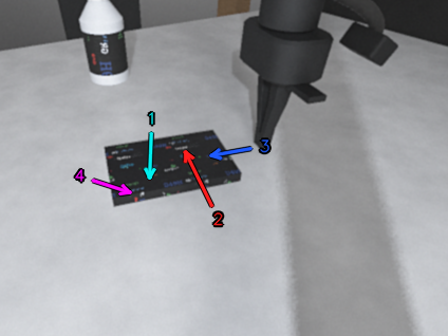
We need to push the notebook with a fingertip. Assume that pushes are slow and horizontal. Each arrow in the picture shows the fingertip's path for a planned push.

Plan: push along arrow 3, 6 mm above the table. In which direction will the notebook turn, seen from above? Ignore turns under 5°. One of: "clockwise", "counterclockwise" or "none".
none

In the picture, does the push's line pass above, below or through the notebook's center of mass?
Through it

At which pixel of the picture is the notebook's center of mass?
(169, 163)

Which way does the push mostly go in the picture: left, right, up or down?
left

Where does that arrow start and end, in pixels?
From (250, 148) to (211, 155)
